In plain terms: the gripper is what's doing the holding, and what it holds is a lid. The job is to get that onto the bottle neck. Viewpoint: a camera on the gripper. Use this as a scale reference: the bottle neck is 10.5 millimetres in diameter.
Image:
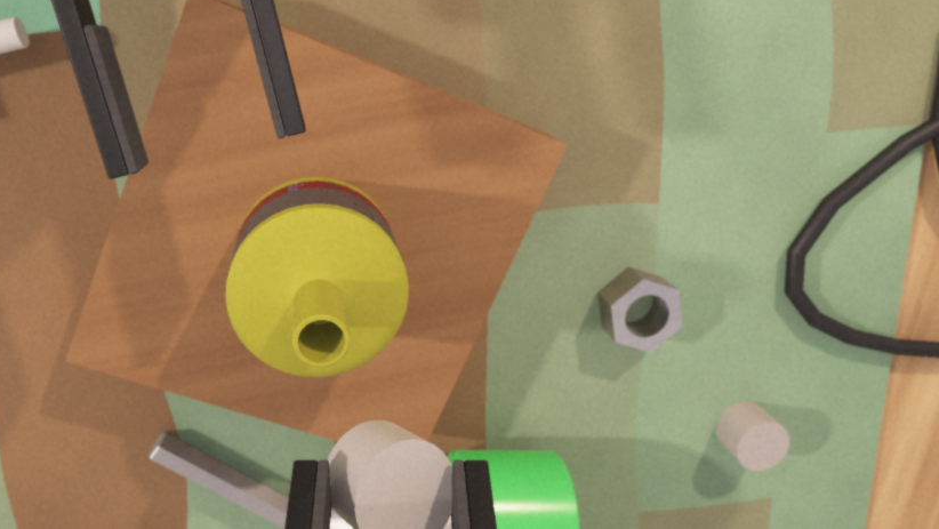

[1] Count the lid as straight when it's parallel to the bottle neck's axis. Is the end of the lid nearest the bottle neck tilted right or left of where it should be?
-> left
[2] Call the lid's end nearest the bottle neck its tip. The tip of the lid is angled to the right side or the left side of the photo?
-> It is angled to the left side.
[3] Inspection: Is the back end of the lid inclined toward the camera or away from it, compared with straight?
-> The back end is inclined 15° toward the camera.
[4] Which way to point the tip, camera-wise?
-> Toward the camera.
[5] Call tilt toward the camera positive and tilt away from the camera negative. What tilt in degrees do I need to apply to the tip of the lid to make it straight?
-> +15°
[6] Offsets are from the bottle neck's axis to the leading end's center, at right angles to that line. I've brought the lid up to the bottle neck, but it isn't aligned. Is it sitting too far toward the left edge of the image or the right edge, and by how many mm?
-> The right edge, 6 mm
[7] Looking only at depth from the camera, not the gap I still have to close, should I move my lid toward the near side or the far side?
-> Toward the near side.
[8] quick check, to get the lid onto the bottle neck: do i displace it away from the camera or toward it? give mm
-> toward the camera, 11 mm
